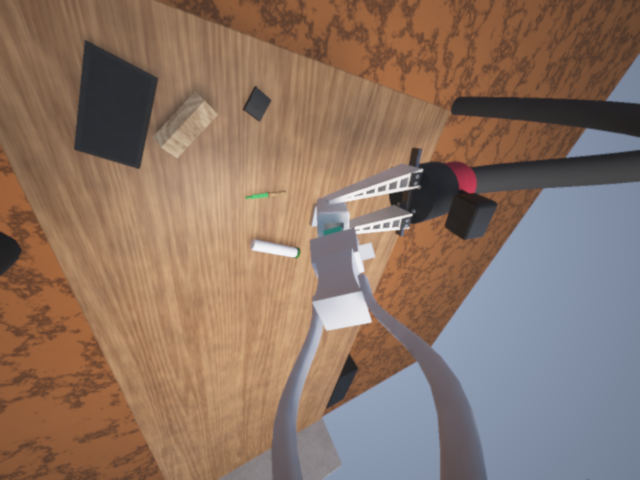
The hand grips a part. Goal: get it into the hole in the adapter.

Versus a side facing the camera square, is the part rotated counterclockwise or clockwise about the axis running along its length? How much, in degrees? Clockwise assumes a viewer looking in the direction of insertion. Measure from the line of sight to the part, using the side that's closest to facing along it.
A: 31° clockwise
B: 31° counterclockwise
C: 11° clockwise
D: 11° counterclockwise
D
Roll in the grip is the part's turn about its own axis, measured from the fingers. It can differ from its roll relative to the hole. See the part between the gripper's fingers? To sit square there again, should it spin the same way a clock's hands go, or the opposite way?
It should spin the opposite way to a clock's hands, by 15°.
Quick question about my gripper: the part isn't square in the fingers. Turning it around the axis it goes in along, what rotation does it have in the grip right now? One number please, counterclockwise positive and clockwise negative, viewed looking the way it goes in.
-15°
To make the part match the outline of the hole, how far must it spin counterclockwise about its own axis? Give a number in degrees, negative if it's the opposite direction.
-17
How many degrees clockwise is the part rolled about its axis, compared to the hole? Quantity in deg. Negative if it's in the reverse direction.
-17
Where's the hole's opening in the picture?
[334, 230]
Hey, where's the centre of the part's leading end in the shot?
[334, 235]
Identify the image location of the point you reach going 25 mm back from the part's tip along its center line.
[335, 249]
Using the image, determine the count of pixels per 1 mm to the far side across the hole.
0.8
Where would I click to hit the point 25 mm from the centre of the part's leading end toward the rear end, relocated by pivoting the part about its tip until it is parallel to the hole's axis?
[336, 249]
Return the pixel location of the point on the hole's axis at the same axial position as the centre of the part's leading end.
[334, 233]
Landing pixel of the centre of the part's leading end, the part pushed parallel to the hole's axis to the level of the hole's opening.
[333, 232]
